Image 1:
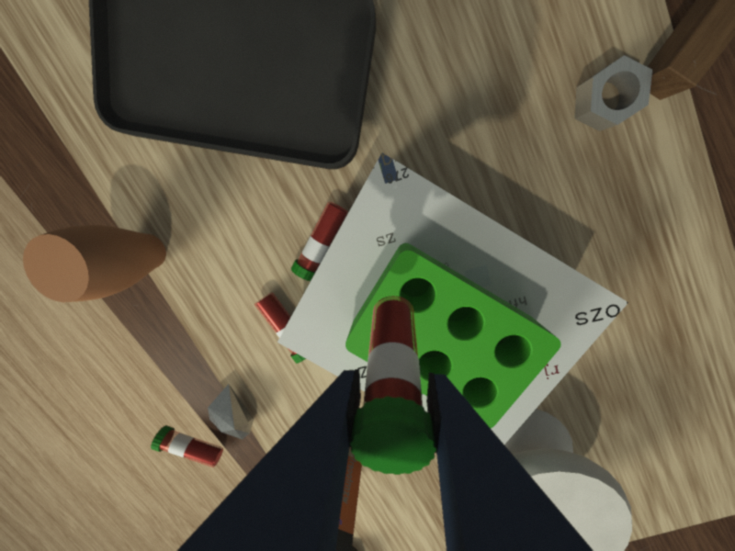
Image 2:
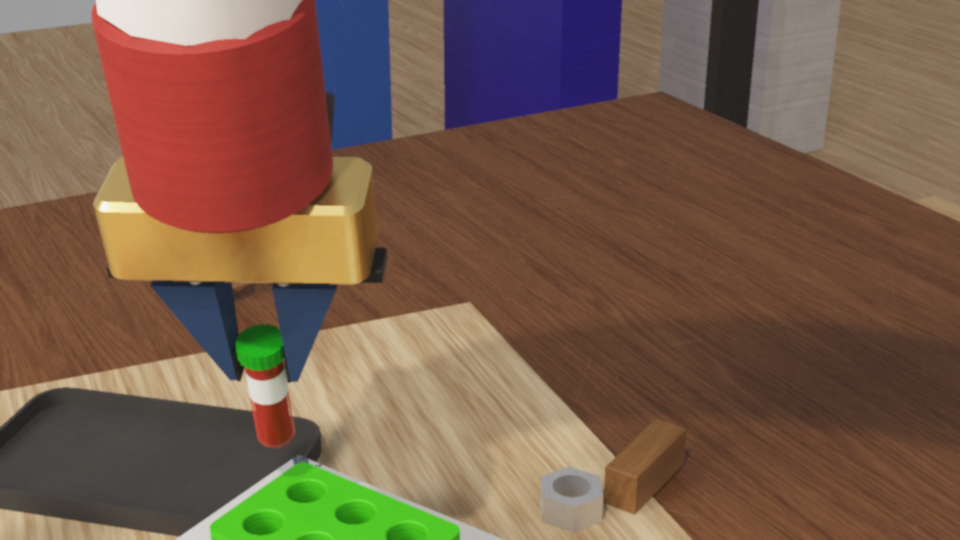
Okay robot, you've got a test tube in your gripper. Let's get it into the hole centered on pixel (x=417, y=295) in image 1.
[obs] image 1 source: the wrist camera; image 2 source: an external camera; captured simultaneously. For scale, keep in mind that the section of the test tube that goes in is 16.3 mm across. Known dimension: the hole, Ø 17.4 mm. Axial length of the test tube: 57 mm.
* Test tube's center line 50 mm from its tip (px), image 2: (262, 353)
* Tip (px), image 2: (276, 435)
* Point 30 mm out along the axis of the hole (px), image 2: (302, 433)
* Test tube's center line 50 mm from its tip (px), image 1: (392, 423)
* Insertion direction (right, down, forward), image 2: [0.00, 0.91, 0.43]
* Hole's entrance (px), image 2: (306, 490)
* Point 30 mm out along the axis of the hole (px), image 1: (423, 317)
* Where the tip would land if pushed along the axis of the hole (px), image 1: (393, 292)
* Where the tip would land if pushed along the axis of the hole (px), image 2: (280, 488)
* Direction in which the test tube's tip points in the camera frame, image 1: [0.08, -0.48, 0.87]
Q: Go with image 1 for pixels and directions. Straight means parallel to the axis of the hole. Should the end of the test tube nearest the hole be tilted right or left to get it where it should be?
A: left
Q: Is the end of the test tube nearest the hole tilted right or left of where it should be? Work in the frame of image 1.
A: right
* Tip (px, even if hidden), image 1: (393, 311)
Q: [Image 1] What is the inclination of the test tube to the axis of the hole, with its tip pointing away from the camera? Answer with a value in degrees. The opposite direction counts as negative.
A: -15
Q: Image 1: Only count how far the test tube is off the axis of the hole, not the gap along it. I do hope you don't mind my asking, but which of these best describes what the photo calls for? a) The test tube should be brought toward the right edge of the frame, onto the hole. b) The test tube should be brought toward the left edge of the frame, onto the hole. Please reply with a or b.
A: a
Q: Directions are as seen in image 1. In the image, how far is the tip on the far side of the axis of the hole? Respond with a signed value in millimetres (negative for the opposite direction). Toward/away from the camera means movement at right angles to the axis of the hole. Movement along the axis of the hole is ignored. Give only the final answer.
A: -3.0
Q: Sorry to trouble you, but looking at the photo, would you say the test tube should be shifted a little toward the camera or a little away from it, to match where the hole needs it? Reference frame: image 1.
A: away
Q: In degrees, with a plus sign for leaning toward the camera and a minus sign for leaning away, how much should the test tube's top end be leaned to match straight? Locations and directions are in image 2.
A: -15°
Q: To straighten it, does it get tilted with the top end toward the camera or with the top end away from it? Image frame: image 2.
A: Top away
